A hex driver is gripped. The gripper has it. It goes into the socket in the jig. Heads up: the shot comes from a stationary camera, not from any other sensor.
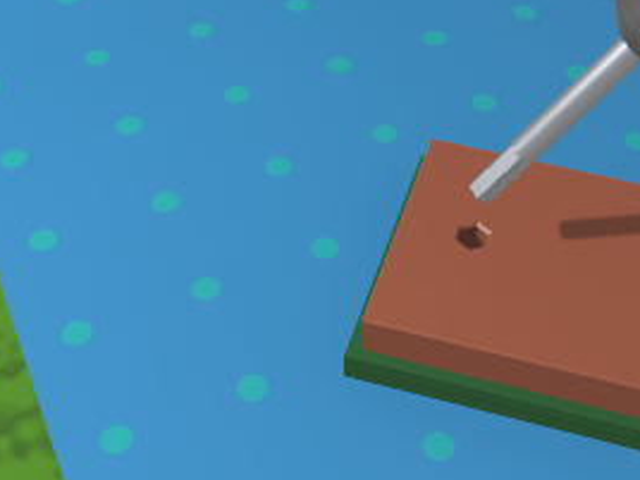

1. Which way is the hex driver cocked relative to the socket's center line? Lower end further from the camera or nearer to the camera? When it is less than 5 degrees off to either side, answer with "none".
nearer

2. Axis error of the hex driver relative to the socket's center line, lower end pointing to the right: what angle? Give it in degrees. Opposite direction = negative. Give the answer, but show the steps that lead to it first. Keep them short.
Lower end at (479, 192)
30 mm back along its center line: (617, 62)
If it were straight, that would be at (496, 33)
The difference has a component of 125.5 px to the right
At about 7.55 px/mm, that's 125.5 / 7.55 = 16.6 mm
Its back end leans asin(16.6 / 30) = 34° that way, so its lower end points to the left
=> -34

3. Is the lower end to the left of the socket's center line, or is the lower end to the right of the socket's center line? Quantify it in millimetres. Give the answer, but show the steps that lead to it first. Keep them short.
Lower end at (479, 192), socket at (473, 235)
Gap along the axis ≈ 10.3 mm
Pushed straight in, it lands at (475, 240)
Its miss has a component of 2.0 px to the right
Scale that way ≈ 6.64 px/mm
Offset = 2.0 / 6.64 = 0.3 mm
=> right, 0.3 mm

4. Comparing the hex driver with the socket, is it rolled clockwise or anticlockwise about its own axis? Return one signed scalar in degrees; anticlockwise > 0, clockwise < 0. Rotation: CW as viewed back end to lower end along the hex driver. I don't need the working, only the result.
-9

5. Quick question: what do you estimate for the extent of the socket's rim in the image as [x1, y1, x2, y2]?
[458, 224, 488, 247]

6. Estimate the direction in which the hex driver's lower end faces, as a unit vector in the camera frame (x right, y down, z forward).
[-0.60, 0.64, 0.48]

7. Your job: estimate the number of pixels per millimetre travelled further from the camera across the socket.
5.0

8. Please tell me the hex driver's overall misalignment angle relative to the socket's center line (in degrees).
34 degrees
